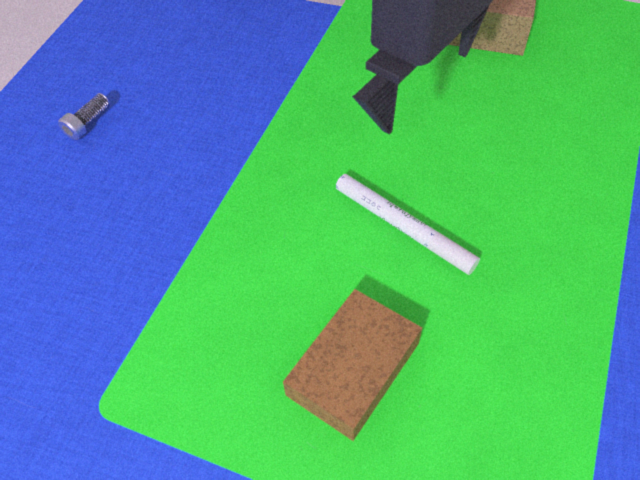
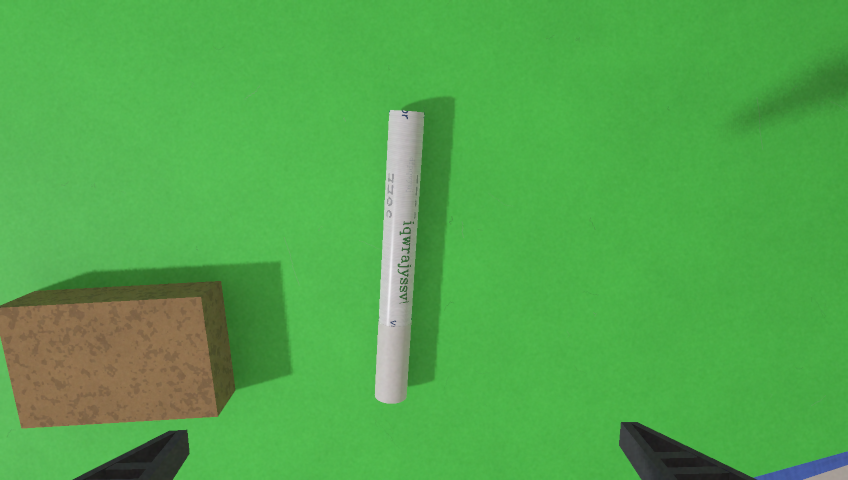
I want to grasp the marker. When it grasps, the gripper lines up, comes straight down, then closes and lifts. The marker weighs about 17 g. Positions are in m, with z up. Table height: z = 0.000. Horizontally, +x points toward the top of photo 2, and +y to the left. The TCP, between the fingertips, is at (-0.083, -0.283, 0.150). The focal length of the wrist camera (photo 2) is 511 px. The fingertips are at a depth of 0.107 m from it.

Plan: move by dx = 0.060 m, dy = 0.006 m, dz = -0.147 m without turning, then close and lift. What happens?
It's held firmly, and lifts cleanly.
